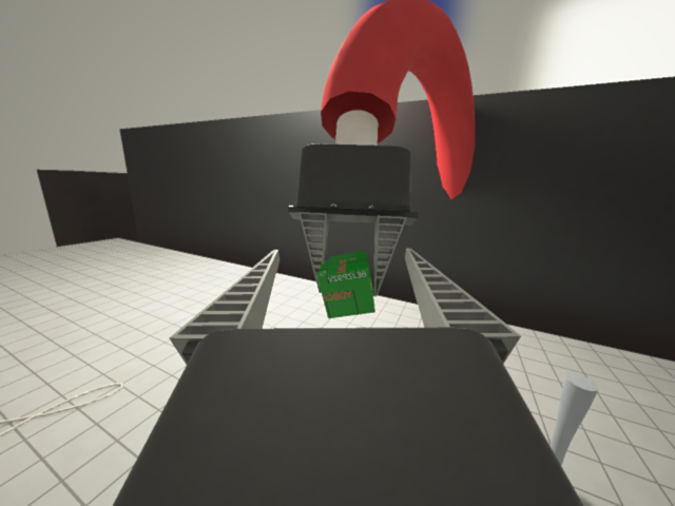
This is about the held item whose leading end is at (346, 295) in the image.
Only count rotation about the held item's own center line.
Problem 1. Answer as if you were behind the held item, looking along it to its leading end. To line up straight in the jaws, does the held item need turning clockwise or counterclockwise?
Counterclockwise

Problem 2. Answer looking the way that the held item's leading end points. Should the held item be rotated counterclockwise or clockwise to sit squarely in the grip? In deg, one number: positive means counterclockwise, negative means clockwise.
13.9

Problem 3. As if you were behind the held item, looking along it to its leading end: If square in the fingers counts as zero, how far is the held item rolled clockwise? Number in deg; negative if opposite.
13.9

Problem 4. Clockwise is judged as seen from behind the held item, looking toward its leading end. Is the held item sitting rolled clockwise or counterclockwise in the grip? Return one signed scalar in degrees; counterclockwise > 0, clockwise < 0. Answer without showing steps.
-13.9
